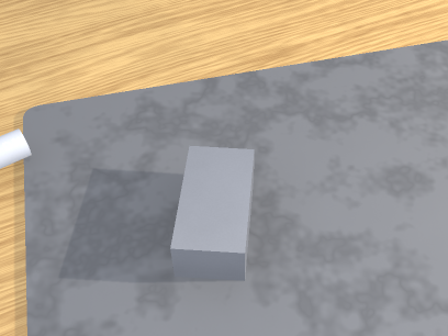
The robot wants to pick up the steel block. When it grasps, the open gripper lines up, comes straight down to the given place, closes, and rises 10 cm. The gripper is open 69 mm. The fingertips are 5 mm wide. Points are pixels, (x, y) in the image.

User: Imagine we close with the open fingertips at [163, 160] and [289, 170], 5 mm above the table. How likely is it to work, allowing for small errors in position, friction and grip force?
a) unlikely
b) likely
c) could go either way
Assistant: c
